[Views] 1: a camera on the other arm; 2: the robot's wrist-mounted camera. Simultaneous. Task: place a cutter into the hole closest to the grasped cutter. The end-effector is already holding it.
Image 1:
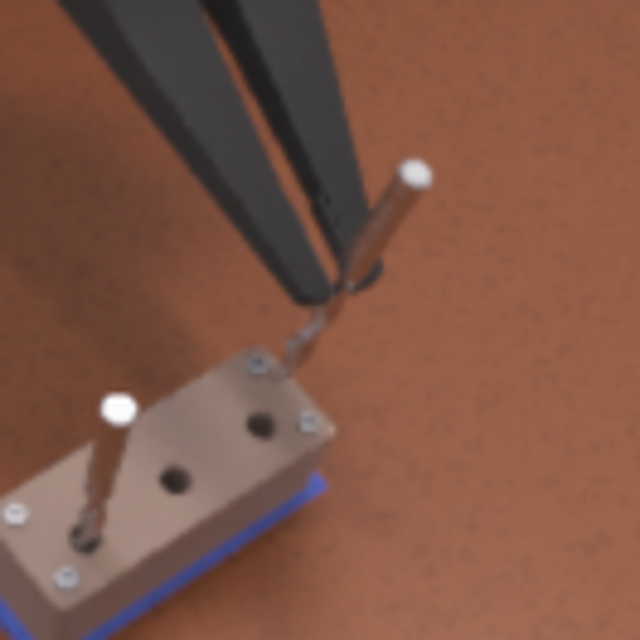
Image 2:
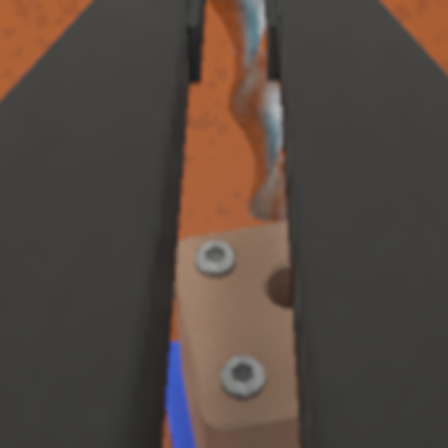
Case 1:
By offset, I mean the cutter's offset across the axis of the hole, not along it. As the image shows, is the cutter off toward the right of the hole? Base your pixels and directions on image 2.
No
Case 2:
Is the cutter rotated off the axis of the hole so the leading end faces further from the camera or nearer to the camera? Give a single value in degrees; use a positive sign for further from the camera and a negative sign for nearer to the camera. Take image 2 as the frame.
-2
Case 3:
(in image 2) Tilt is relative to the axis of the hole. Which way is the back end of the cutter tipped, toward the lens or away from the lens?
Away from the lens
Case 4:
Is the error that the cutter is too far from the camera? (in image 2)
No
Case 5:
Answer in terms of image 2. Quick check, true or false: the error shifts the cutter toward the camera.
True
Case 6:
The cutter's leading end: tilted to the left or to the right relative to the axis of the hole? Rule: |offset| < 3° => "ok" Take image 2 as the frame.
Right
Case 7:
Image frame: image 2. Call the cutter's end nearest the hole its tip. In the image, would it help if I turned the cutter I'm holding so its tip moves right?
No
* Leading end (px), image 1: [280, 374]
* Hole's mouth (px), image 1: [262, 425]
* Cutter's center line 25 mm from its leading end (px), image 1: [322, 311]
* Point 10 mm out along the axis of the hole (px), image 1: [271, 403]
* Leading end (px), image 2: [275, 212]
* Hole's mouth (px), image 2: [292, 284]
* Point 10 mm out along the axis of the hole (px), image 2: [291, 231]
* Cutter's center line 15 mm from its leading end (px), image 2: [257, 115]
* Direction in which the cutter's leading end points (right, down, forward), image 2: [0.15, 0.84, 0.53]
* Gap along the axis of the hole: 16 mm
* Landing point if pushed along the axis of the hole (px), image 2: [276, 302]
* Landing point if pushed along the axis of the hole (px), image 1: [264, 412]
